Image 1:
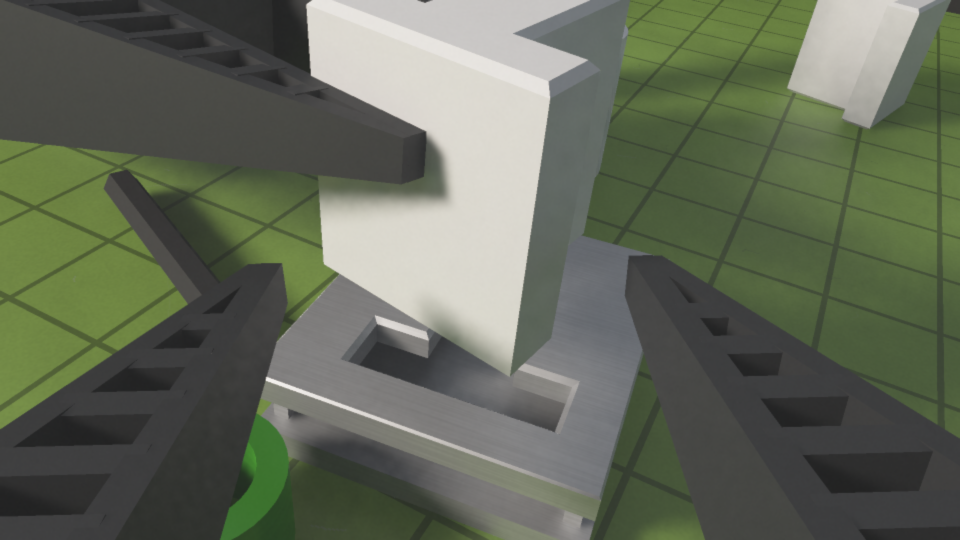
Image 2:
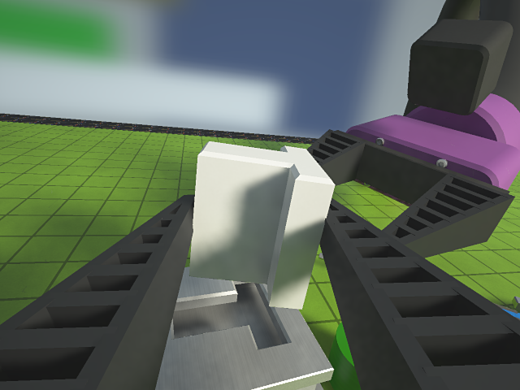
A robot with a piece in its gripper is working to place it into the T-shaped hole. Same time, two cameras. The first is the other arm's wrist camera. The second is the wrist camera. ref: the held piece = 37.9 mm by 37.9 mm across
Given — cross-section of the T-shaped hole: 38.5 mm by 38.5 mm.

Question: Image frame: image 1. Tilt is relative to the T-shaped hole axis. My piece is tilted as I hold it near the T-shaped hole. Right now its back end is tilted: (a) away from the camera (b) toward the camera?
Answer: b
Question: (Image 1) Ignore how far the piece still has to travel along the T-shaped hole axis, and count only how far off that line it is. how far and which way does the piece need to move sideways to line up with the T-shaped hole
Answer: 1.7 mm right
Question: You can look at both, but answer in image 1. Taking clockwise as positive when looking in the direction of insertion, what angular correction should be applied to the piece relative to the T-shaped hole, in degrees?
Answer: -17.0°
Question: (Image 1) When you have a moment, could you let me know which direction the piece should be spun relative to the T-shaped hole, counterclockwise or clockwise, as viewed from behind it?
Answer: Counterclockwise
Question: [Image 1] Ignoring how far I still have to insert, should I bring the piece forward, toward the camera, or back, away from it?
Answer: I should bring it back.
